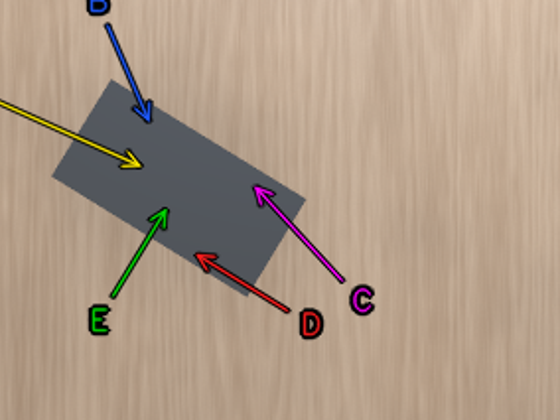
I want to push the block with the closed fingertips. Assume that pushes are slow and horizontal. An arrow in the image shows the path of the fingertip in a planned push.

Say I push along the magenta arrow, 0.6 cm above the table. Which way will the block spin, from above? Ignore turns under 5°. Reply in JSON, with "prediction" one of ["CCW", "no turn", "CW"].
{"prediction": "CCW"}
